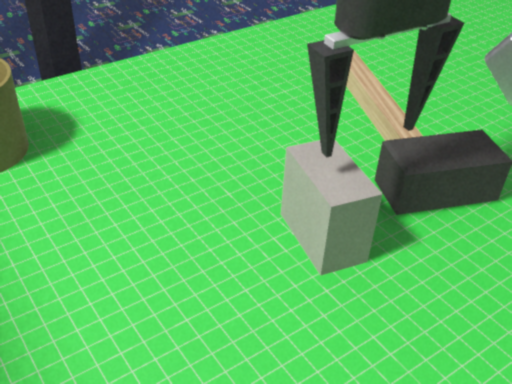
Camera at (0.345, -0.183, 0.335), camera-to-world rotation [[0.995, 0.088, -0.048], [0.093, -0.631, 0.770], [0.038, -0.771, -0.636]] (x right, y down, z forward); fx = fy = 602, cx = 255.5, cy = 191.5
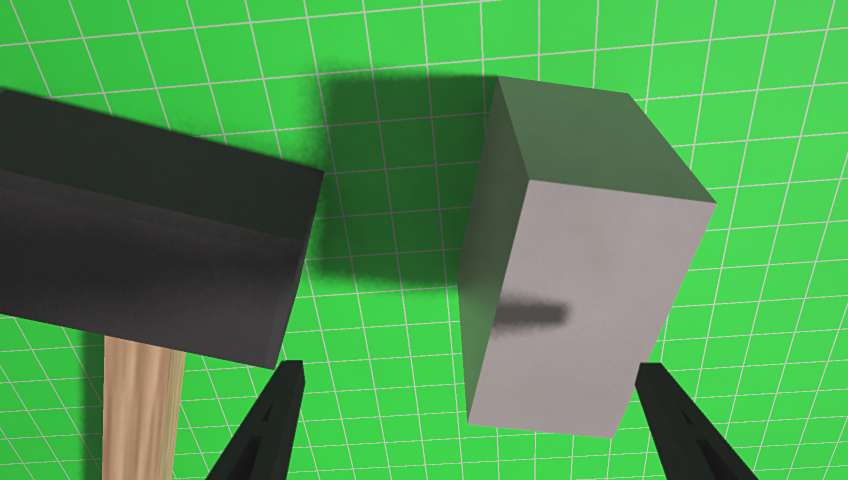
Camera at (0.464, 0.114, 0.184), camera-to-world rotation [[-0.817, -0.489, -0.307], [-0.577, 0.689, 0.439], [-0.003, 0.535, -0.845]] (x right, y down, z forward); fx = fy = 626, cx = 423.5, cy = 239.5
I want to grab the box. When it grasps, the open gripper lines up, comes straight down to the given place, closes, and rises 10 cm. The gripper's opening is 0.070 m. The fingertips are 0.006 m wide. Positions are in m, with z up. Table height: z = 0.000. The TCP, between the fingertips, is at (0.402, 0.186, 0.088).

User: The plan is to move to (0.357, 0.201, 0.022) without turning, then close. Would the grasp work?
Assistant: Yes

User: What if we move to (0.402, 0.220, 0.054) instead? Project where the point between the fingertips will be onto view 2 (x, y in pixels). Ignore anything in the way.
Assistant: (388, 358)

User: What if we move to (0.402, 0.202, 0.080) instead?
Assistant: (424, 389)
